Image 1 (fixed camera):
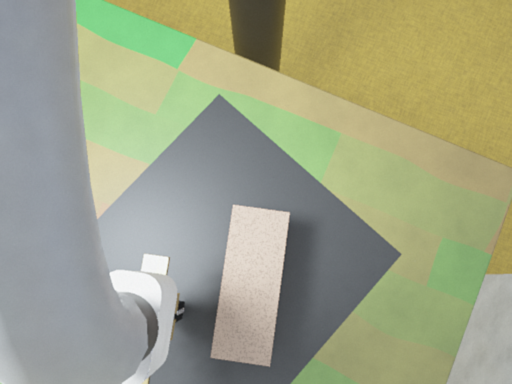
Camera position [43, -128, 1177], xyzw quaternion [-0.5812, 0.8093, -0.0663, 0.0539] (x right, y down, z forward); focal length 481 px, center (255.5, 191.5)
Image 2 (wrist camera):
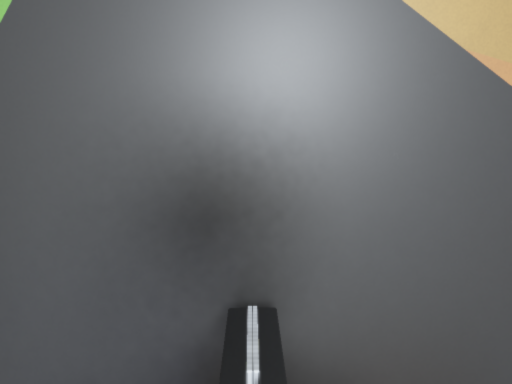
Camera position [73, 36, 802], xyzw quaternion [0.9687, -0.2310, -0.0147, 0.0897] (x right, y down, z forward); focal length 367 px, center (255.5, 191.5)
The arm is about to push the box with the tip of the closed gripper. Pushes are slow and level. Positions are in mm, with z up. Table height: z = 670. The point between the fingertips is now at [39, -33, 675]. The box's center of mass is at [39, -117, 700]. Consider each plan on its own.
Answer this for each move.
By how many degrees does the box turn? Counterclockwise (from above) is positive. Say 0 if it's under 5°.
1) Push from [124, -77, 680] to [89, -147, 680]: -26
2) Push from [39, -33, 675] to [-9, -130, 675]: 48
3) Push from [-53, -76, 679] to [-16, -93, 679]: 0
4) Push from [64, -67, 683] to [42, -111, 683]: 0
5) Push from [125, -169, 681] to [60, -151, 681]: -8
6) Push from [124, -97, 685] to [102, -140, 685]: -18
